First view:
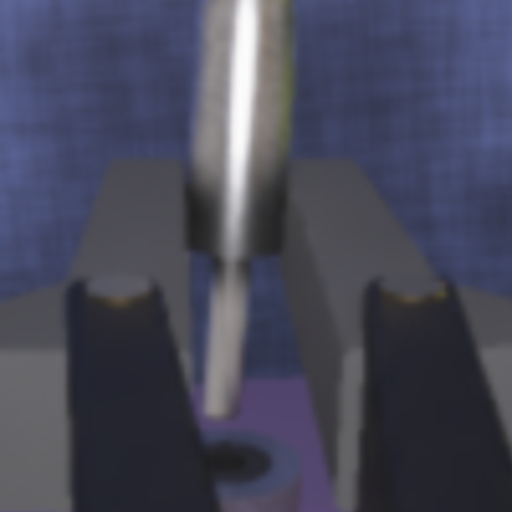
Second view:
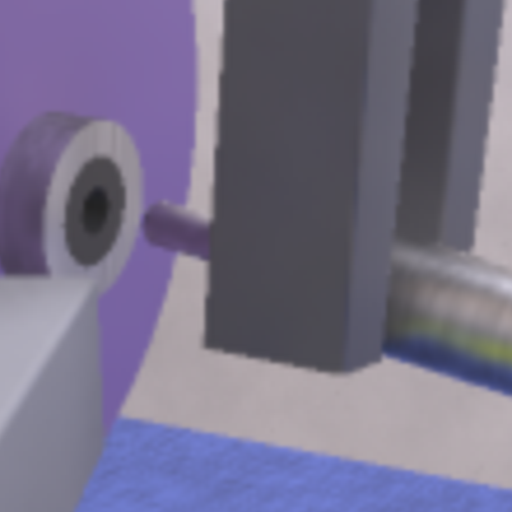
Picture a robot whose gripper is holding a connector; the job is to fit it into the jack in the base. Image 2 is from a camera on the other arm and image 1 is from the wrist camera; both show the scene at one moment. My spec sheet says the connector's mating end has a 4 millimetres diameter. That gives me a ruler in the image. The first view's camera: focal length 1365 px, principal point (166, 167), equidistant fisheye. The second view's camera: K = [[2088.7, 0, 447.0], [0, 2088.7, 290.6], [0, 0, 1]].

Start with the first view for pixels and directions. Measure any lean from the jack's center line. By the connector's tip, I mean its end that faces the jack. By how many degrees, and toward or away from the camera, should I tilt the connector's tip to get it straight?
6 degrees, away from the camera.
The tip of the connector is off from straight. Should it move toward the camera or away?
away
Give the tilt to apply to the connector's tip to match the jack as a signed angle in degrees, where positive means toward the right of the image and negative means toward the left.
+3°
